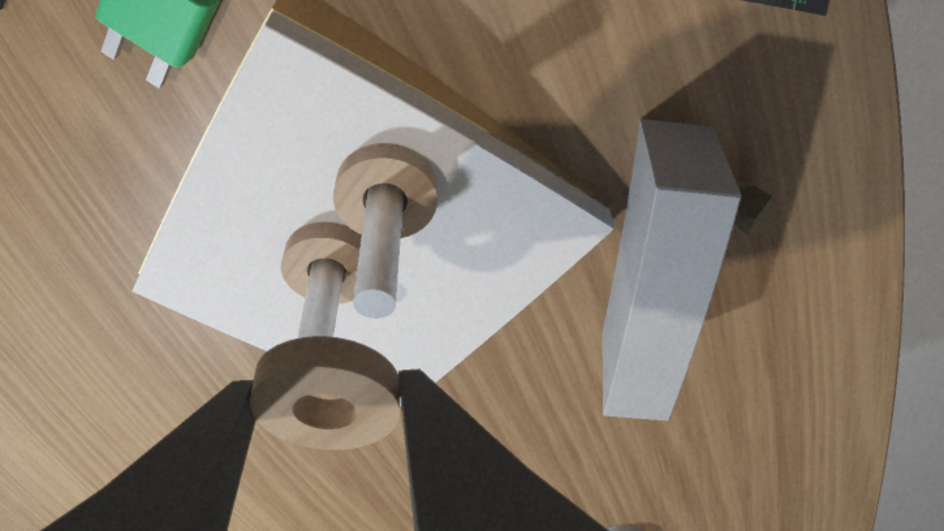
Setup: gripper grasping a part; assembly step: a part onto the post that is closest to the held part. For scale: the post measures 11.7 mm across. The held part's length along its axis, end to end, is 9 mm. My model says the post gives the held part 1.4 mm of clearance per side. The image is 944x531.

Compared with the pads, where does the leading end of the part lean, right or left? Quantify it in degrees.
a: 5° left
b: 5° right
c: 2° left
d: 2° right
b
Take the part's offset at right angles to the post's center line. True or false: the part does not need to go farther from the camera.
False
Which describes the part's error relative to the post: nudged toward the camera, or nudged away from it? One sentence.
It's nudged toward the camera.
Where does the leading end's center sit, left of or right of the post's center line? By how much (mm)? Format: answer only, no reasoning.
Left, 9.2 mm
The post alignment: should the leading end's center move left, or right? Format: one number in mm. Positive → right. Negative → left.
9.2
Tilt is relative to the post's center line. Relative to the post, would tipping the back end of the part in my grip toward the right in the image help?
No
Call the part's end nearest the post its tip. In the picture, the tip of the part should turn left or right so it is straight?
right
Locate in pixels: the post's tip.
x=374, y=304
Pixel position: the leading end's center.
x=327, y=381
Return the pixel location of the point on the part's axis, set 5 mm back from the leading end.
x=325, y=399
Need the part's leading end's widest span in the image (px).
145 px
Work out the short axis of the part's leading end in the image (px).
84 px
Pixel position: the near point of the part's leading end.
x=331, y=335
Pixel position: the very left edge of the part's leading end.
x=255, y=374
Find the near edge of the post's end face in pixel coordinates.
x=376, y=289
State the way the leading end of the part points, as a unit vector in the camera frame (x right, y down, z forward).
[0.02, -0.68, 0.74]
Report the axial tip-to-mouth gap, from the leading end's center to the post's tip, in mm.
32.4 mm
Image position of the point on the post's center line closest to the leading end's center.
x=364, y=403
